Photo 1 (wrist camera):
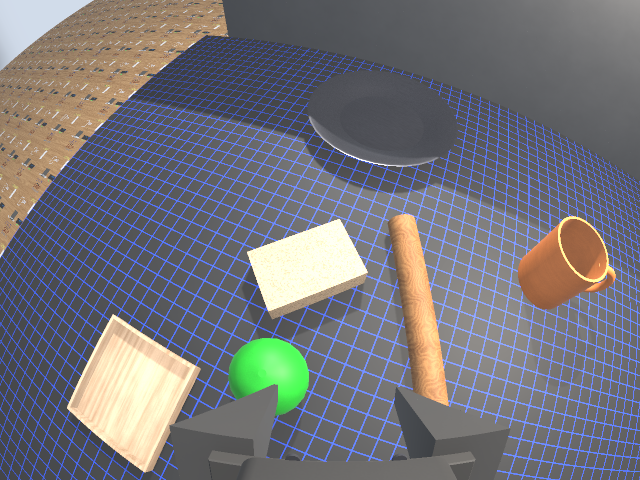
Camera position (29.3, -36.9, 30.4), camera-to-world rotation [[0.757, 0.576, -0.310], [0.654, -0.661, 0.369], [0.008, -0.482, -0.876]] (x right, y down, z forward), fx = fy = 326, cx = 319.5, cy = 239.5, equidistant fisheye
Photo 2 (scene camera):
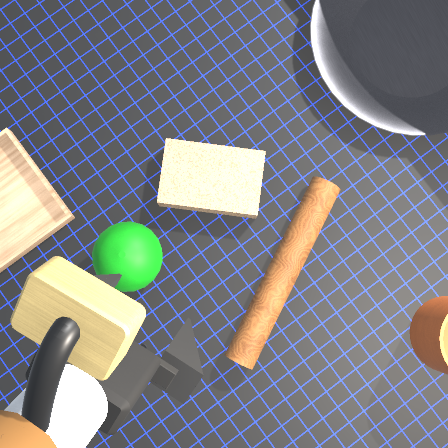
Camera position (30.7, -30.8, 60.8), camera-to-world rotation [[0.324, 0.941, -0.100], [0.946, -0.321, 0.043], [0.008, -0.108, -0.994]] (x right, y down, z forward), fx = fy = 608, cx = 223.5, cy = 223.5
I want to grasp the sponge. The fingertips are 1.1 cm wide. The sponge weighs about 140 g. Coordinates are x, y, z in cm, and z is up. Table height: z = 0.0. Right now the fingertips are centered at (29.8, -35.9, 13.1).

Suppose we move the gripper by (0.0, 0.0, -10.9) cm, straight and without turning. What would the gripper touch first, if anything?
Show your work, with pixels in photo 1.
Path of the gripper's tip: (337, 395) to (329, 398)
Height above the table: 13.1 cm to 2.2 cm
After 7.6 cm, a finger hits the ball at (287, 391).
Answer: The ball
